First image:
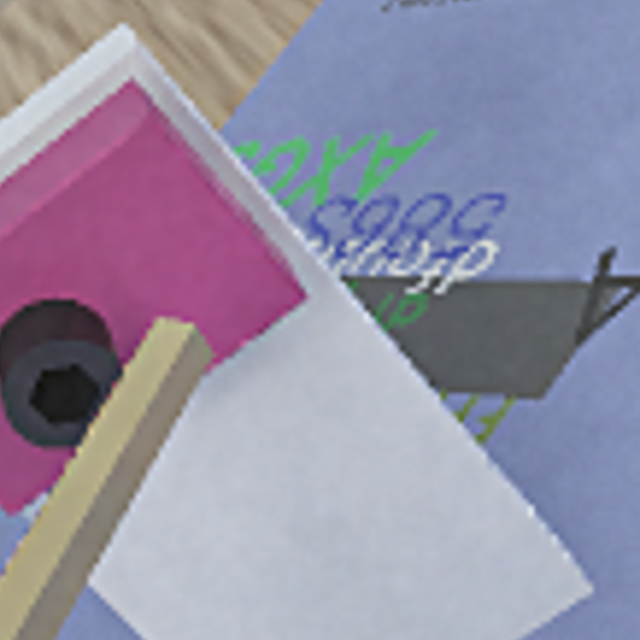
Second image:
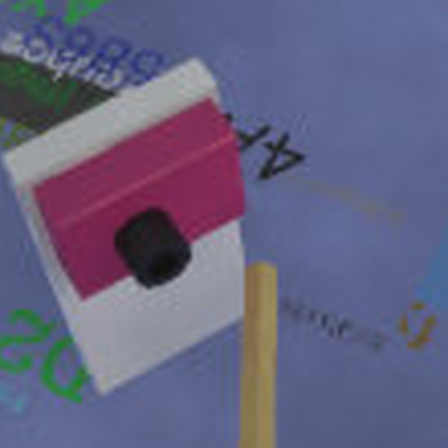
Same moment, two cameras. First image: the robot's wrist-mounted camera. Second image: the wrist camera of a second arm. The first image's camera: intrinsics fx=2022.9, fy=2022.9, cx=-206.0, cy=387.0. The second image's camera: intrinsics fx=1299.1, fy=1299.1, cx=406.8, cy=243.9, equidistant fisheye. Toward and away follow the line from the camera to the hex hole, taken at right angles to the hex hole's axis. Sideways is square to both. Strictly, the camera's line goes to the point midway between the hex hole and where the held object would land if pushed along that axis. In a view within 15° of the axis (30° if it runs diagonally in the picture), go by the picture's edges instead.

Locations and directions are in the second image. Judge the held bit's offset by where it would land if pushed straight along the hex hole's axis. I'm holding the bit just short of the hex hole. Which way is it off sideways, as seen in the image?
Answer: Right.
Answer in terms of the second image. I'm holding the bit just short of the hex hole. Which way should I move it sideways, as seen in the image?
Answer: Left.
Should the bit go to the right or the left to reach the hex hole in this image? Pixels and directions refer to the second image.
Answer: The left
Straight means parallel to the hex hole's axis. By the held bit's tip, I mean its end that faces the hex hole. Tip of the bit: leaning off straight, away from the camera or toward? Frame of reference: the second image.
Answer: Away
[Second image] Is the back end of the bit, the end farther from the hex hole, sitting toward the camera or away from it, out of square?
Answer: Toward the camera
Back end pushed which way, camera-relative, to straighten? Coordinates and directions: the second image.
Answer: Away from the camera.
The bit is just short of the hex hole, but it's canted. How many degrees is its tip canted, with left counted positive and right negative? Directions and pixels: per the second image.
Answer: -29°
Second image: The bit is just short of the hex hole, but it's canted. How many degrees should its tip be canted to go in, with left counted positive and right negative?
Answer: +29°
